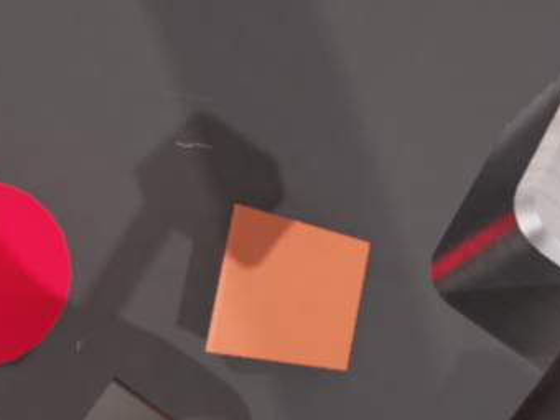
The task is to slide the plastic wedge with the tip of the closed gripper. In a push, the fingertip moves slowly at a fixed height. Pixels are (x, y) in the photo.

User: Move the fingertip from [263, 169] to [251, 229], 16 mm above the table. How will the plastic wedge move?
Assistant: It slides, and turns counterclockwise by about 10° (seen from above).
